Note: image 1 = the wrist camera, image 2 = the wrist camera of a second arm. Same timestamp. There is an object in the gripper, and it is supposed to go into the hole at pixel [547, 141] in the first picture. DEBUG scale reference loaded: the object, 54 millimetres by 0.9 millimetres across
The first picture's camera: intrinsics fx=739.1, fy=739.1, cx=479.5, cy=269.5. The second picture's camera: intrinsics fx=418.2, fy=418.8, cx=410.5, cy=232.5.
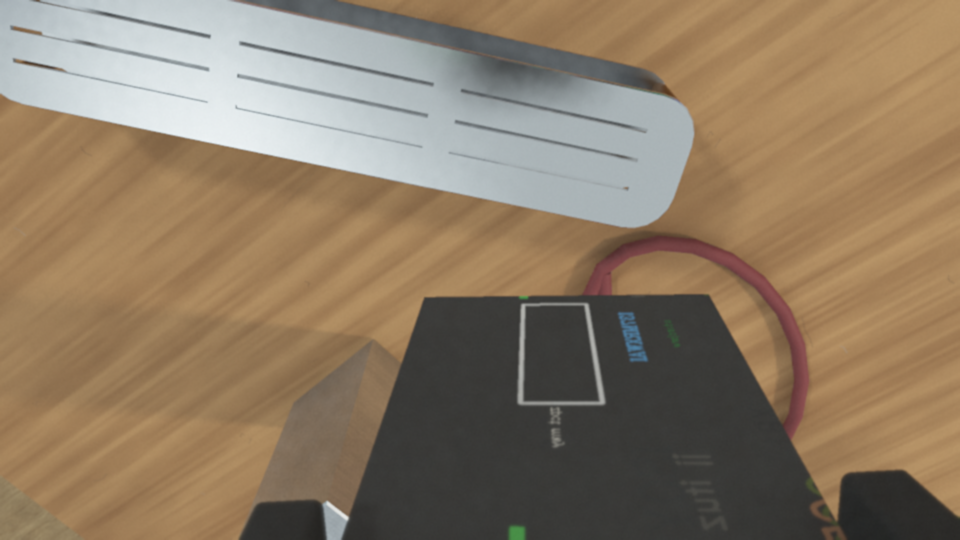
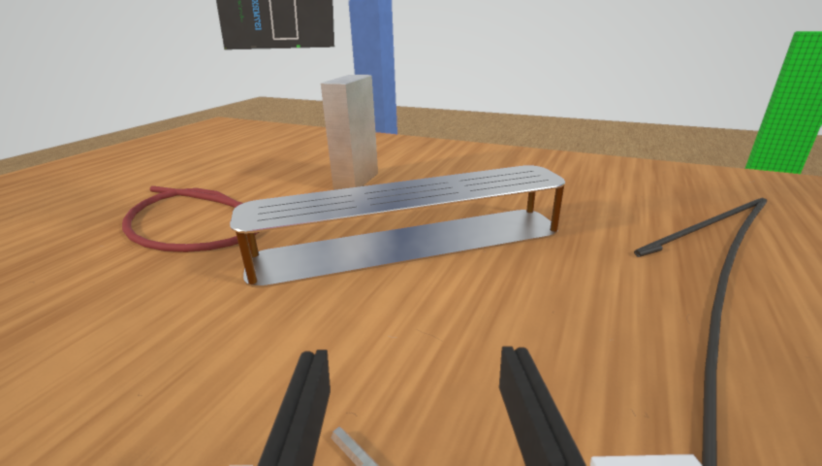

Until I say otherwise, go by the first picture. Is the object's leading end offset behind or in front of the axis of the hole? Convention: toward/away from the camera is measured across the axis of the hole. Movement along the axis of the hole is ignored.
Behind
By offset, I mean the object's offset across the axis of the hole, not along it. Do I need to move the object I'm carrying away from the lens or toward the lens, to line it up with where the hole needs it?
I need to move it toward the lens.
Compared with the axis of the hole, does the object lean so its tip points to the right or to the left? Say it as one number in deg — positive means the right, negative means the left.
+1
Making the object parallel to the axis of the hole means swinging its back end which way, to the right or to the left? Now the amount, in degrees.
Right, 1°
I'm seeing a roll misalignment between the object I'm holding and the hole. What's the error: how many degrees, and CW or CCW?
14° CCW
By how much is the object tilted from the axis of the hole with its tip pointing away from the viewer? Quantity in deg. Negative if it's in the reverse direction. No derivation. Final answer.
+6
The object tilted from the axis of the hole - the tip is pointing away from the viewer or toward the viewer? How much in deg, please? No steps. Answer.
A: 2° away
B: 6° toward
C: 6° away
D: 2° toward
C
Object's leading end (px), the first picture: (564, 297)
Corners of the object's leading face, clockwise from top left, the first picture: (431, 296), (700, 293), (700, 297), (431, 300)
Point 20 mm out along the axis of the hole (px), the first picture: (551, 163)
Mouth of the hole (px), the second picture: (307, 207)
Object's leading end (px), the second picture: (282, 48)
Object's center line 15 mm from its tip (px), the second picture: (279, 14)
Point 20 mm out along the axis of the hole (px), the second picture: (302, 174)
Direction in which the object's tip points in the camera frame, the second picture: [-0.06, 0.85, 0.52]
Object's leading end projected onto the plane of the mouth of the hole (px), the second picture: (306, 203)
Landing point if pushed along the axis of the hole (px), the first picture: (542, 158)
